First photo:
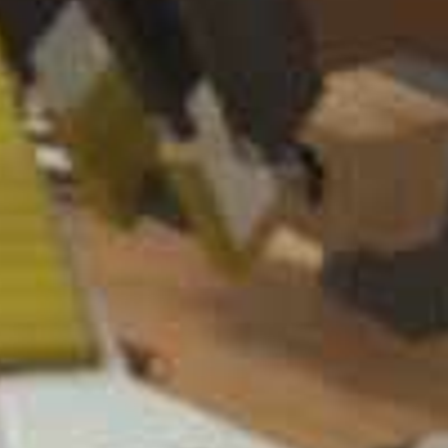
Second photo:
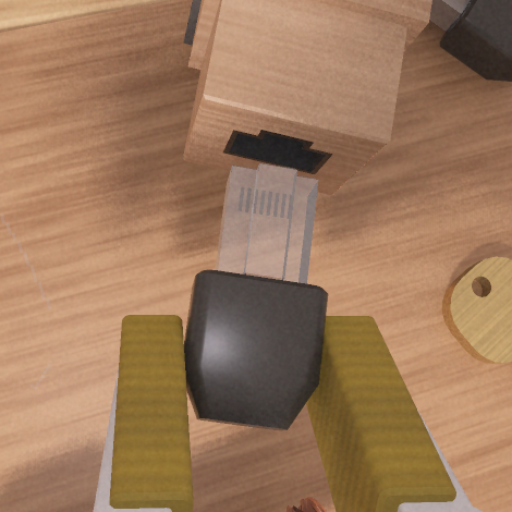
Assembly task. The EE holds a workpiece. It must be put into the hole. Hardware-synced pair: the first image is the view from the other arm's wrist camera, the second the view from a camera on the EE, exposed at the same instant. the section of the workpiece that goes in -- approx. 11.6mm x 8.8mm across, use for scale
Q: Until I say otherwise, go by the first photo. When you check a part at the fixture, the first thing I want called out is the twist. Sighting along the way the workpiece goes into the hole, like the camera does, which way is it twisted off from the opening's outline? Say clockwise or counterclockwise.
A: counterclockwise
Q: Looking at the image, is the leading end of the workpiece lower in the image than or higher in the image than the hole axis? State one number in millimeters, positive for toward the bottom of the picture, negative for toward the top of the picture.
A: -0.1
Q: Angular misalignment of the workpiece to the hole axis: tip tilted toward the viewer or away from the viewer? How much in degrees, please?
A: away, 3°
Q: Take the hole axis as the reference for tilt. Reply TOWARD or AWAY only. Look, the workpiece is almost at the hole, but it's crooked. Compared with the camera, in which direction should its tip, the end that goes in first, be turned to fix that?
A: TOWARD
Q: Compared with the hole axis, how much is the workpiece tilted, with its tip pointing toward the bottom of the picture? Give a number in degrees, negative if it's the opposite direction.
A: 0
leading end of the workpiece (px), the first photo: x=285, y=177
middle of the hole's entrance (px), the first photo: x=298, y=175
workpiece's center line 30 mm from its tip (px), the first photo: x=175, y=200
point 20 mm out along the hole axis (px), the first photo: x=224, y=190
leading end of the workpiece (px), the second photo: x=271, y=179
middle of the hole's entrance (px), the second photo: x=276, y=153
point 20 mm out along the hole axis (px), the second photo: x=250, y=294
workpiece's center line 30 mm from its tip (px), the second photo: x=244, y=400
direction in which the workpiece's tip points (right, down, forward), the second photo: [0.13, -0.97, 0.19]
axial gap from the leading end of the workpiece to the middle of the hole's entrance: 3.9 mm
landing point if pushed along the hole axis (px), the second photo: x=276, y=152
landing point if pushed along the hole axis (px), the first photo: x=298, y=174
